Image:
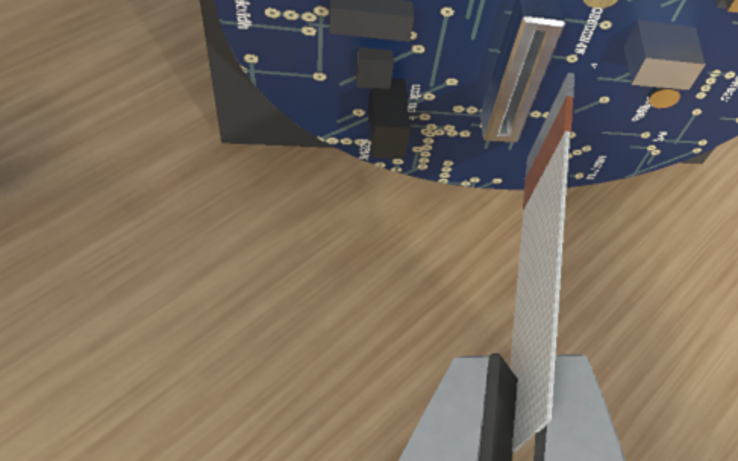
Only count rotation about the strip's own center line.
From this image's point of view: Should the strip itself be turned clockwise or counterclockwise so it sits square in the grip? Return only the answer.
counterclockwise
